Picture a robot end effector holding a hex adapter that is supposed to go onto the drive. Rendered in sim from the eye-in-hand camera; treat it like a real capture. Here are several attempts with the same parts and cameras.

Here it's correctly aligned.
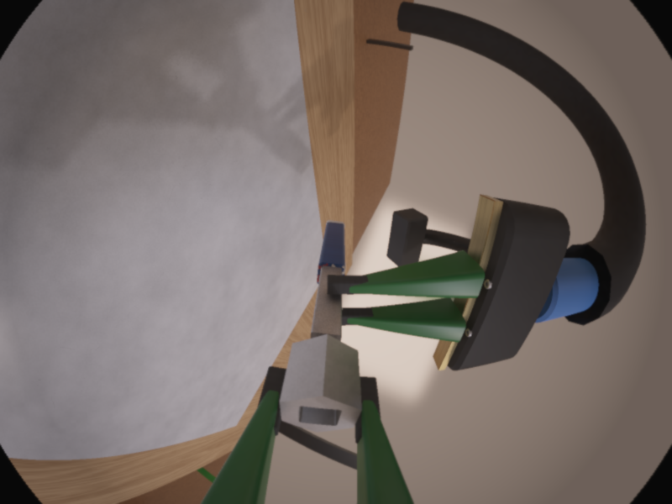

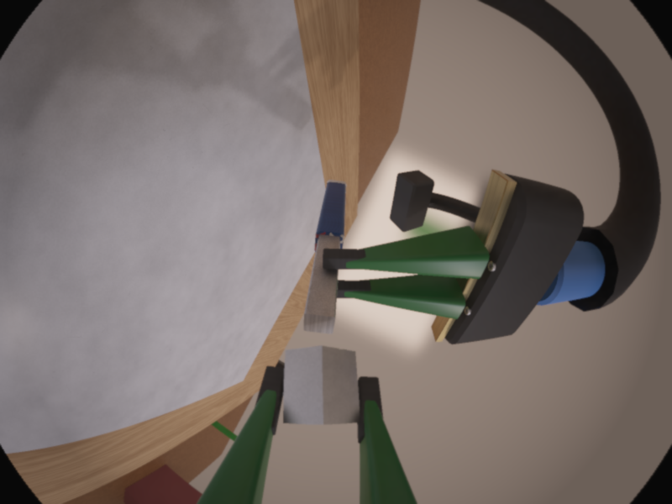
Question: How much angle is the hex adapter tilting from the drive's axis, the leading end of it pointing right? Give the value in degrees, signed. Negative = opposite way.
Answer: -6

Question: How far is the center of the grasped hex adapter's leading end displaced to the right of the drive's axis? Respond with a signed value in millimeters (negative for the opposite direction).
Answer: 1.7

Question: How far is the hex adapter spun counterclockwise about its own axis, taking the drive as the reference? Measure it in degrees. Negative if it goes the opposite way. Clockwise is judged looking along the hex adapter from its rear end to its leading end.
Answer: 0

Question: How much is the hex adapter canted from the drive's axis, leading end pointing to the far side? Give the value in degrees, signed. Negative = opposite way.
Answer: -13

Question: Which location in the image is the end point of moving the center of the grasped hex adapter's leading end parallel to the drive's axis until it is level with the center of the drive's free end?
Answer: [323, 324]

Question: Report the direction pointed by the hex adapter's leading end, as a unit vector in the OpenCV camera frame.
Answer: [-0.03, -0.77, 0.63]

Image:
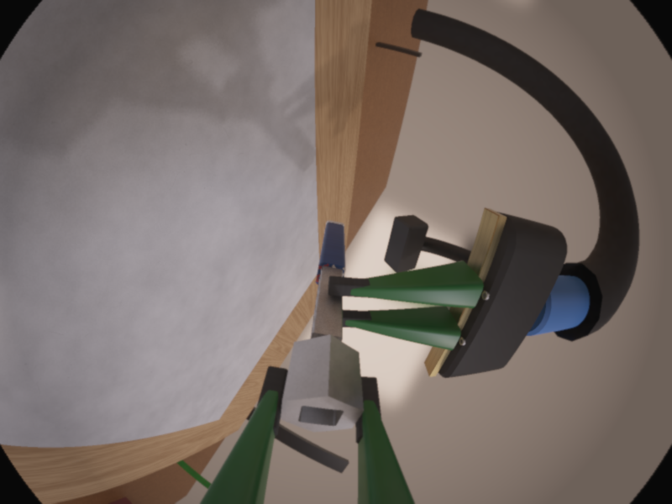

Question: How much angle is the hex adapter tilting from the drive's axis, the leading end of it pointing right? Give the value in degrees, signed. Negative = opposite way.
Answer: 0

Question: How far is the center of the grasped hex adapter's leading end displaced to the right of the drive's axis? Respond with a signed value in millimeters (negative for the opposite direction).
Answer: -0.1

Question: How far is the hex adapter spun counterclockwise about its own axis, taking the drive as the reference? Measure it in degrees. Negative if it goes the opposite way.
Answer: 0

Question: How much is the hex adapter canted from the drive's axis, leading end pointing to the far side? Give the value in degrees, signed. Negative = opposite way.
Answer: 0

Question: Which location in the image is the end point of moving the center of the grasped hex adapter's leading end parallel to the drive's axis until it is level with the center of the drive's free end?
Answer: [324, 345]

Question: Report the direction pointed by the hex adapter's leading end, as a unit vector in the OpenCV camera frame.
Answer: [0.01, -0.42, 0.91]

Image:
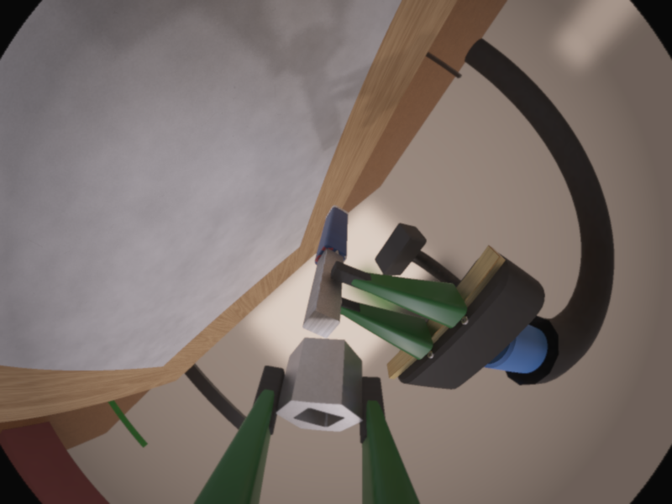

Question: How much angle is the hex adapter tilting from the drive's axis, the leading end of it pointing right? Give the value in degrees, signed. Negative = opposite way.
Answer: 0

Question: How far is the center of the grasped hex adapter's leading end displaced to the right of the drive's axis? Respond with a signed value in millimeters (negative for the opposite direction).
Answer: 3.6

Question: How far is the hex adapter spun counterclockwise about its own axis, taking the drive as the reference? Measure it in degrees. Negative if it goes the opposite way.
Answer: 0

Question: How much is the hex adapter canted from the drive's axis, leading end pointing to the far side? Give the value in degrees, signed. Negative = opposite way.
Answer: -1

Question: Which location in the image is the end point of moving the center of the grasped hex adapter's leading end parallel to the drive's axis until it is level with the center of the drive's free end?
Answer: [328, 329]

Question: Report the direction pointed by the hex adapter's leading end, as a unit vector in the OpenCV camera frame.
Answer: [0.06, -0.47, 0.88]

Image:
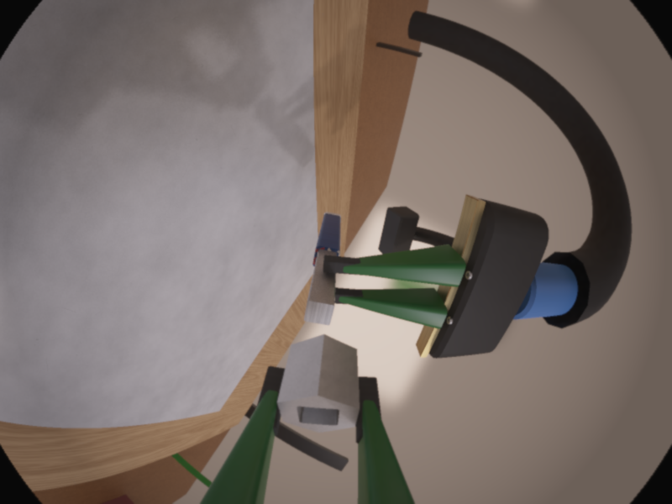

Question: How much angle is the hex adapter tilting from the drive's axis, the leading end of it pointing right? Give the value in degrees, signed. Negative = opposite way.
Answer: 1

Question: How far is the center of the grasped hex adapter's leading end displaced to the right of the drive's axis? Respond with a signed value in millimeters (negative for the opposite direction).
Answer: 4.1

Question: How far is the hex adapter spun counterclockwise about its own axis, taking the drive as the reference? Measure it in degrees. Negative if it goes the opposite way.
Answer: 9

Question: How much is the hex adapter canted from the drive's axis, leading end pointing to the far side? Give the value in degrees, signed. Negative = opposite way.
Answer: 0

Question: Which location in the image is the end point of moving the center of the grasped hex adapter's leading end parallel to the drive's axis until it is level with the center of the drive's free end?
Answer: [327, 318]

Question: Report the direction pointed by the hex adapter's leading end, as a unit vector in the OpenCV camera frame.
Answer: [0.04, -0.42, 0.91]

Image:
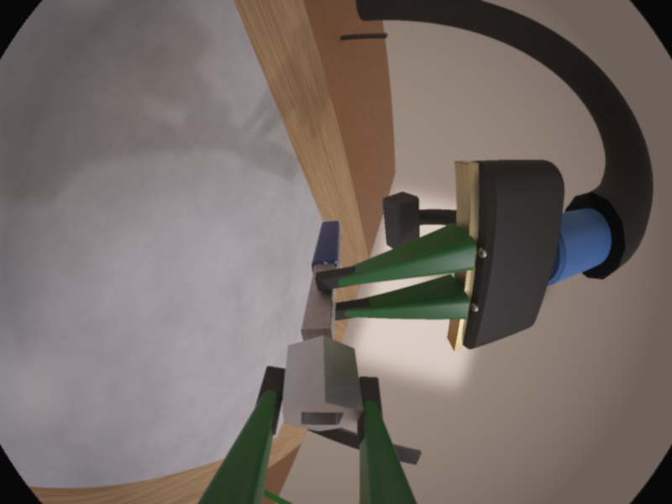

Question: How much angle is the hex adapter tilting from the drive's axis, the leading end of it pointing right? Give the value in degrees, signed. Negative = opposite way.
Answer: -5

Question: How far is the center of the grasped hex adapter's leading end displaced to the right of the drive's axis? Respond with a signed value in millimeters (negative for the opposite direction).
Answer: 1.9

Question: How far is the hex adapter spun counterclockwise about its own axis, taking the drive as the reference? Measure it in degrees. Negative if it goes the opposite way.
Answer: -12

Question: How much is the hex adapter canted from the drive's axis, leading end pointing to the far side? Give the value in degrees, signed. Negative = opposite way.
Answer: -5

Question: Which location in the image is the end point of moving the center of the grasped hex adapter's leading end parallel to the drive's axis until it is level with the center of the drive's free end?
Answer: [322, 339]

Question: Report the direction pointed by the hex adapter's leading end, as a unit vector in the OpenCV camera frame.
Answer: [-0.05, -0.51, 0.86]

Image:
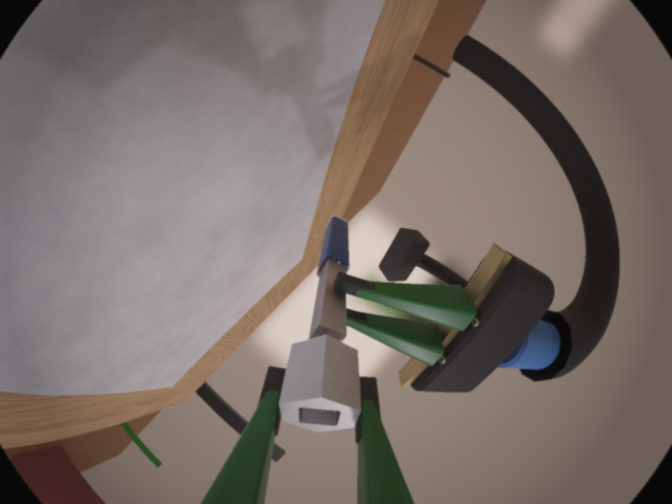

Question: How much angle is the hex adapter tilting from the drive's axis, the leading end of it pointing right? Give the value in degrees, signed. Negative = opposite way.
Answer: -1

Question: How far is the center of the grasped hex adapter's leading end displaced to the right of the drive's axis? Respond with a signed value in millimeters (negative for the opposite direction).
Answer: -0.6

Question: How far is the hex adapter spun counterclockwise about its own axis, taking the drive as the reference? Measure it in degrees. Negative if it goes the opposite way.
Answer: 21

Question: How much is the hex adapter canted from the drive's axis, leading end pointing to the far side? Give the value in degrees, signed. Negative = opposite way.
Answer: 0

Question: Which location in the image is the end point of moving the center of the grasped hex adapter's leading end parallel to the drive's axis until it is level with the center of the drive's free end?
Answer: [325, 341]

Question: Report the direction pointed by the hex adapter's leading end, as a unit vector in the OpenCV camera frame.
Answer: [0.03, -0.44, 0.90]

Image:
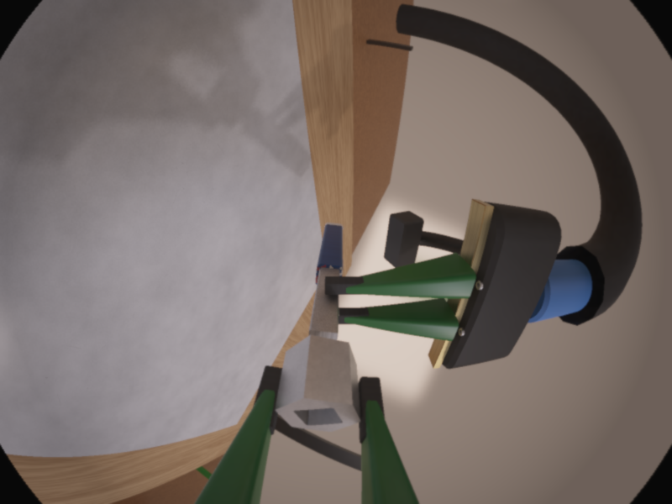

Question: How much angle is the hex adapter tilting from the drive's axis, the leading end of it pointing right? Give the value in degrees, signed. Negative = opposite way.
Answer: -2

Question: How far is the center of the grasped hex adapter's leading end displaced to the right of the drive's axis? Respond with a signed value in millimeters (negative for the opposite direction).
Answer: 0.4

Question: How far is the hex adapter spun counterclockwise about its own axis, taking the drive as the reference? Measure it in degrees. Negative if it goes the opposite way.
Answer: 21

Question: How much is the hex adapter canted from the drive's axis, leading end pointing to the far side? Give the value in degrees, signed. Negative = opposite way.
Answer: -2

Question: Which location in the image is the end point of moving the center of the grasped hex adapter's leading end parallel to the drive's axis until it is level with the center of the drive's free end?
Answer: [324, 335]

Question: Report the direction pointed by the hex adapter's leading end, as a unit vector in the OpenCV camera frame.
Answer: [0.00, -0.45, 0.89]
